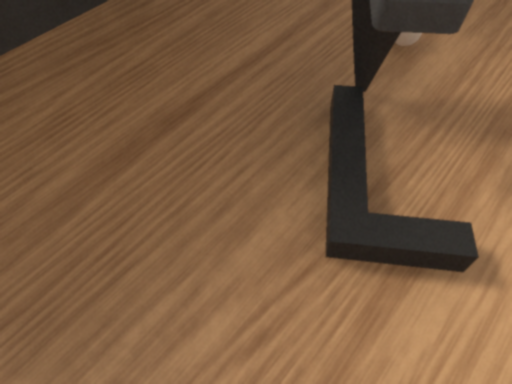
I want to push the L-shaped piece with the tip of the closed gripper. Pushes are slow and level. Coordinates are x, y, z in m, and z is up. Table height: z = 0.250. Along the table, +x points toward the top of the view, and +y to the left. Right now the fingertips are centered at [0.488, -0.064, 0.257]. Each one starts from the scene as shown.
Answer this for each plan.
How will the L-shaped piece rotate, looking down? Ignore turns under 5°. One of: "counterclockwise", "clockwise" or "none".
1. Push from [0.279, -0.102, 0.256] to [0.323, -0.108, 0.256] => counterclockwise
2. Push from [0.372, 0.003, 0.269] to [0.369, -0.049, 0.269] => none
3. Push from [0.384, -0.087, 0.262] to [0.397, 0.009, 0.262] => counterclockwise
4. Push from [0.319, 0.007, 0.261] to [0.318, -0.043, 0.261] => counterclockwise
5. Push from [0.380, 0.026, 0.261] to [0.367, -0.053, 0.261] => none
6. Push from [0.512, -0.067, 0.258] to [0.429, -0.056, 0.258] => none
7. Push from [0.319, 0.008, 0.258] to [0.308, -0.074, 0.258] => counterclockwise
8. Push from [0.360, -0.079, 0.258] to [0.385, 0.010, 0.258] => none
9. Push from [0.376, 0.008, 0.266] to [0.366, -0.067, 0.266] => none
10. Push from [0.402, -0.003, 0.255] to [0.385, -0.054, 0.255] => clockwise
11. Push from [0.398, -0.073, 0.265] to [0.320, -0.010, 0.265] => clockwise
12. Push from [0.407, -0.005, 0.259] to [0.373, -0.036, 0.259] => none
